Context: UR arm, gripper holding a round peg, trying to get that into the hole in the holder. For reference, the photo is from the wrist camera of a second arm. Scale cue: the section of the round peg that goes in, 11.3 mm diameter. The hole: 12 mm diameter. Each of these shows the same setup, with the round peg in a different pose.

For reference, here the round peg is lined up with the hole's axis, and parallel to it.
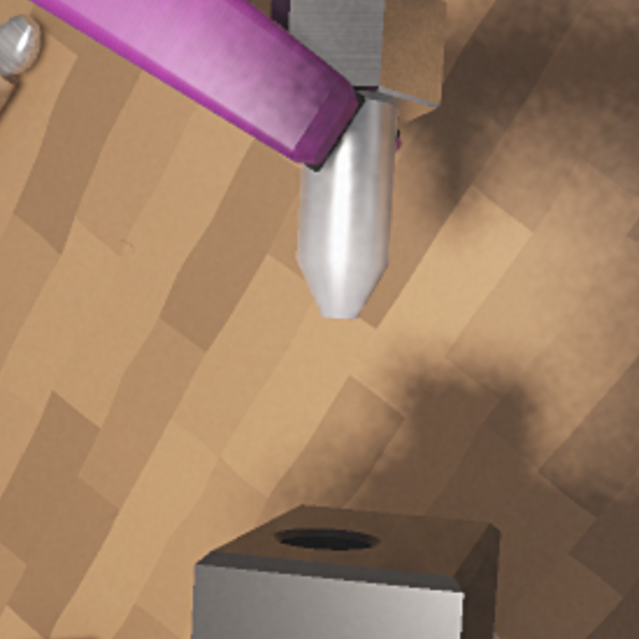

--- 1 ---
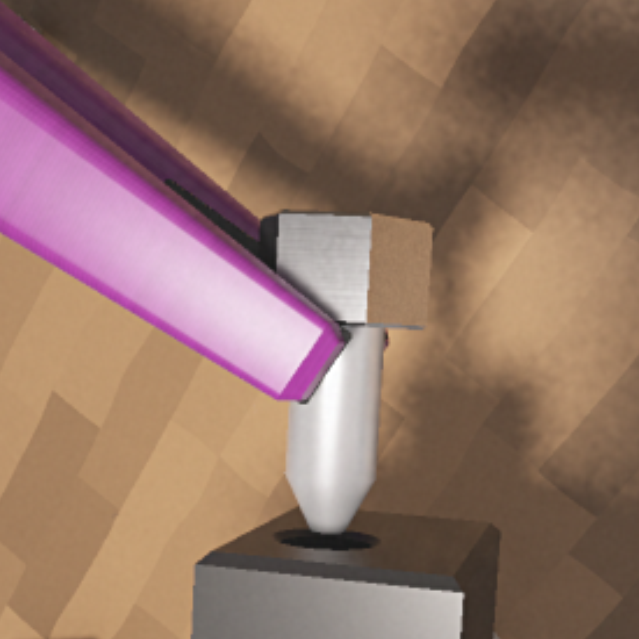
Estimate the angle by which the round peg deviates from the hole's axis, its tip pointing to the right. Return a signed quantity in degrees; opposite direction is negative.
0

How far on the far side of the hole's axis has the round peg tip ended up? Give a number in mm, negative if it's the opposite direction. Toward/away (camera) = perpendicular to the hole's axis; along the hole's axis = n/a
0.1

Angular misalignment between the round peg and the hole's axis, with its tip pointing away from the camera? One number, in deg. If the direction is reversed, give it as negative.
0
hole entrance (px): x=326, y=538
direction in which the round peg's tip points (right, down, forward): [-0.06, 0.99, 0.08]
